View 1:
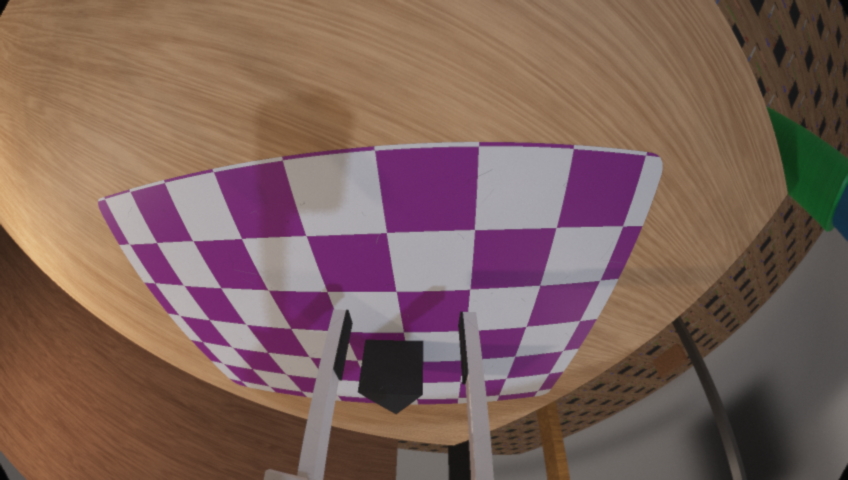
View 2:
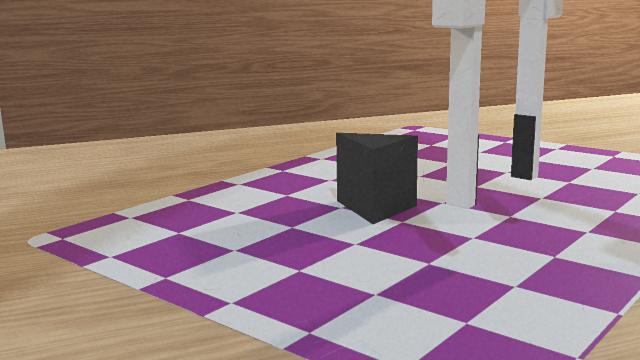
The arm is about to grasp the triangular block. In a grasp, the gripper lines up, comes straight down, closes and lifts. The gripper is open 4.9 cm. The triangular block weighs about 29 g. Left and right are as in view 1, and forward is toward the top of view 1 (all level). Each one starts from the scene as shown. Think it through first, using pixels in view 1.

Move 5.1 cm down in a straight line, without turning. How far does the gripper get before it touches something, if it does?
Path of the gripper's tip: (404, 318) to (409, 245)
Height above the table: 2.8 cm to -2.3 cm
After 2.9 cm, a finger hits the table at (457, 266).
Answer: About 2.9 cm

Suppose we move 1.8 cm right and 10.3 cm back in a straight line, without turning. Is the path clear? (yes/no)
Path of the gripper's tip: (404, 318) to (436, 400)
Height above the table: 2.8 cm to 2.8 cm
After 6.0 cm, a finger hits the triangular block at (384, 394).
Answer: no

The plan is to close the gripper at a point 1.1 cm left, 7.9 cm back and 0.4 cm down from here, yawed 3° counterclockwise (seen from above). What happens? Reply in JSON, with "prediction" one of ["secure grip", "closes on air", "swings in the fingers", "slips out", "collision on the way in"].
Open fingertips: (358, 381) and (430, 382)
Their height above the table: 2.4 cm
Way in: clear.
The fingers overlap it by 1.5 cm from their tips.
Width at the pads: 2.8 cm
Once gripped, the pads press on it about 25° from head-on.
Weight: about 29 g
Center of mass: (394, 375), 0.2 cm horizontally from the middle of where it's gripped
The pads can hold that.
Answer: {"prediction": "secure grip"}

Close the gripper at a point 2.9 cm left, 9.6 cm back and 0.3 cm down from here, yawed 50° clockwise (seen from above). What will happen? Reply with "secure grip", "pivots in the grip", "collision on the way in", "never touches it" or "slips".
Open fingertips: (343, 378) and (394, 400)
Their height above the table: 2.5 cm
Way in: clear.
Between the pads: nothing. They close 0.3 cm to the side of it.
Answer: never touches it
